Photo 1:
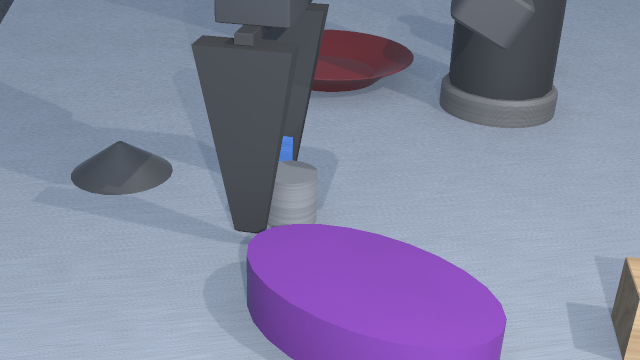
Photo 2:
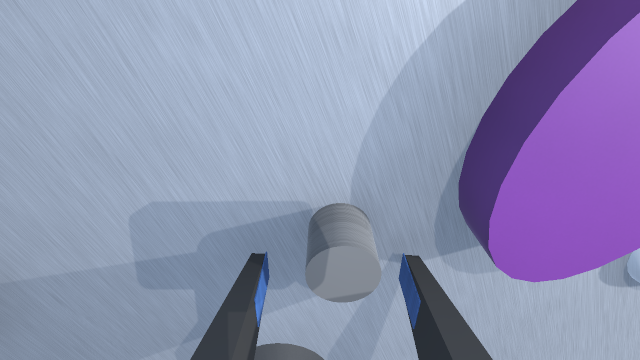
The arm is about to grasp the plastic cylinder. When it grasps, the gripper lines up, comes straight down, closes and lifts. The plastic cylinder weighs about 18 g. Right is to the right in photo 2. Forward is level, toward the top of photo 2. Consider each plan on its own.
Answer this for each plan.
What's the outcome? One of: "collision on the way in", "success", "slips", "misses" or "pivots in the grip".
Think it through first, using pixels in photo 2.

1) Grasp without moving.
Open fingertips: [268, 264] and [400, 266]
Their height above the table: 0.8 cm
Way in: clear.
The fingers overlap it by 2.1 cm from their tips.
Width at the pads: 2.7 cm
Once gripped, the pads press on it about 15° from head-on.
Weight: about 18 g
Center of mass: [341, 250], 1.1 cm horizontally from the middle of where it's gripped
The pads can hold that.
Answer: success

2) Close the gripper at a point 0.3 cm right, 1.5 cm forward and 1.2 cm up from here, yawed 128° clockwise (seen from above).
Open fingertips: [298, 298] and [397, 208]
Their height above the table: 2.0 cm
Way in: clear.
The fingers overlap it by 0.9 cm from their tips.
Width at the pads: 2.8 cm
Once gripped, the pads press on it head-on.
Weight: about 18 g
Center of mass: [341, 250], 0.0 cm horizontally from the middle of where it's gripped
The pads can hold that.
Answer: success

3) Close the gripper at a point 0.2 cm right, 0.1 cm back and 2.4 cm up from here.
Open fingertips: [263, 308] and [418, 310]
Their height above the table: 3.3 cm
Way in: clear.
Between the pads: nothing. They close 0.3 cm short of it.
Answer: misses

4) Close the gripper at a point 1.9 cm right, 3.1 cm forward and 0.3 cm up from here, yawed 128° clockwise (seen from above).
Open fingertips: [333, 258] and [440, 160]
Their height above the table: 1.2 cm
Way in: a finger hits the plastic cylinder at [319, 279].
Answer: collision on the way in

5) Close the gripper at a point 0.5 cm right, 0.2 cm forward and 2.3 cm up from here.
Open fingertips: [272, 302] and [427, 304]
Their height above the table: 3.2 cm
Way in: clear.
Between the pads: nothing. They close 0.2 cm short of it.
Answer: misses

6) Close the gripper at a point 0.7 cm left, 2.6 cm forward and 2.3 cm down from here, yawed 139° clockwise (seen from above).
Open fingertips: [276, 225] and [371, 154]
Their height above the table: -1.4 cm
Way in: a finger hits the table at [283, 252].
Answer: collision on the way in
